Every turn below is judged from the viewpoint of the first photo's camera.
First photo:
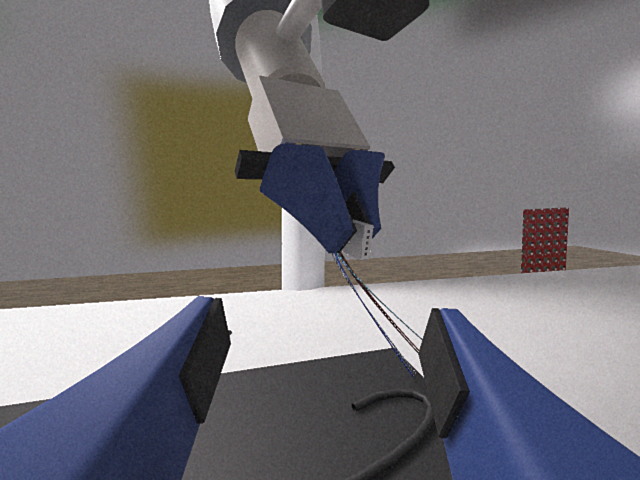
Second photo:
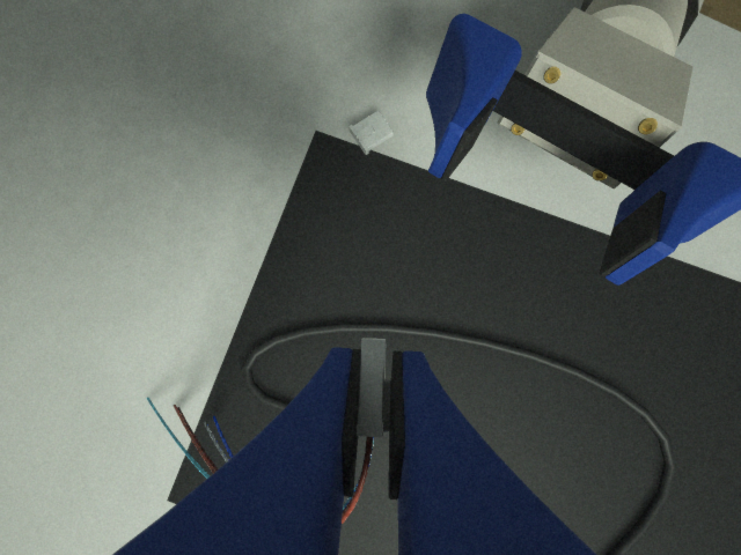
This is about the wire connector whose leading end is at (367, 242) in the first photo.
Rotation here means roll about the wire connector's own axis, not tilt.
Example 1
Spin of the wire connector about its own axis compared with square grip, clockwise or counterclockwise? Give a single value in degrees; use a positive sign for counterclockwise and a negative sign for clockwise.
-2.5
